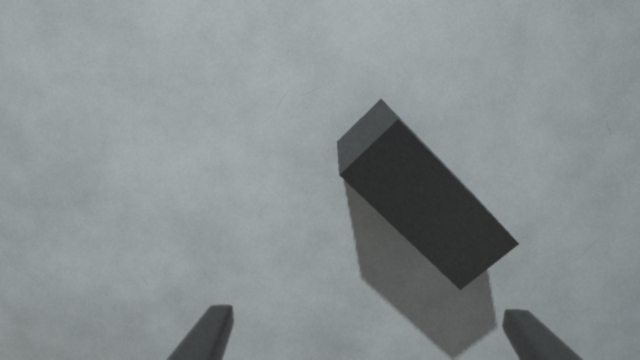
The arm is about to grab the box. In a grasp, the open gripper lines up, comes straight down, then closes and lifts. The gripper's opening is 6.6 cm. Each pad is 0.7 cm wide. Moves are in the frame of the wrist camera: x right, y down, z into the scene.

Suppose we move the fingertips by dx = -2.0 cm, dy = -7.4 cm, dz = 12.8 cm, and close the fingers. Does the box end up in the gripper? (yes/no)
no

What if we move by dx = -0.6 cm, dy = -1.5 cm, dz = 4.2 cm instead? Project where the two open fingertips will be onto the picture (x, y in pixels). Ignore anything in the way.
[241, 233] and [433, 235]

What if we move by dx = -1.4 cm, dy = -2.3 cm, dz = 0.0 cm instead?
[175, 220] and [444, 223]

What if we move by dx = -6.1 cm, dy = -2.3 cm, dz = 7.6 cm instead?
[125, 202] and [280, 204]
